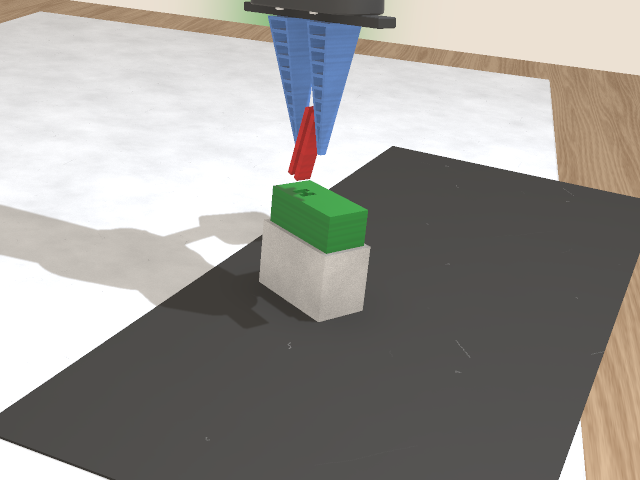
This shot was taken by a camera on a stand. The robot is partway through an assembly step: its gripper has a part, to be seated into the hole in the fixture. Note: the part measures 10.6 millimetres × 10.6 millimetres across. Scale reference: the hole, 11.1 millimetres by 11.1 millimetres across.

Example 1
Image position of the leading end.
[298, 176]
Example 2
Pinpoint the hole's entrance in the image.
[304, 192]
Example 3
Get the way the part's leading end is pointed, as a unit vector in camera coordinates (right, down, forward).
[-0.24, 0.80, 0.55]
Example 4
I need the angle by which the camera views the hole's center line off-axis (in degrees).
71 degrees
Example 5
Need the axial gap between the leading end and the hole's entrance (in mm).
10 mm
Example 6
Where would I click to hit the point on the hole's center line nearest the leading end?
[305, 177]
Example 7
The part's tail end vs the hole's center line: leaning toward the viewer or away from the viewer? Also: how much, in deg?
Toward, 12 degrees
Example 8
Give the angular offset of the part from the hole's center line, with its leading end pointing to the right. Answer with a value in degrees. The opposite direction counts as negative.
-9
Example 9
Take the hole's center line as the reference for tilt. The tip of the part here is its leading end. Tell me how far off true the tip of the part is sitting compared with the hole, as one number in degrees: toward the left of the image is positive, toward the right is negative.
9°
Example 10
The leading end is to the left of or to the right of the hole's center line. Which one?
Left
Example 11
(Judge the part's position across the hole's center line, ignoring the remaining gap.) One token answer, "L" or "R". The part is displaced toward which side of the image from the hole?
L
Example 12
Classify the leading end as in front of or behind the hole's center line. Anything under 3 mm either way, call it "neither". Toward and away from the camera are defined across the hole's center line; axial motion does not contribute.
neither
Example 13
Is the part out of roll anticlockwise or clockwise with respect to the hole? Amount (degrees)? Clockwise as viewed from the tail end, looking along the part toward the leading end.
Unclear from this view: probably between 8 degrees clockwise and 21 degrees anticlockwise. I'd look again from closer, or from another side.
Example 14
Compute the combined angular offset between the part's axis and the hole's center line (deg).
15 degrees
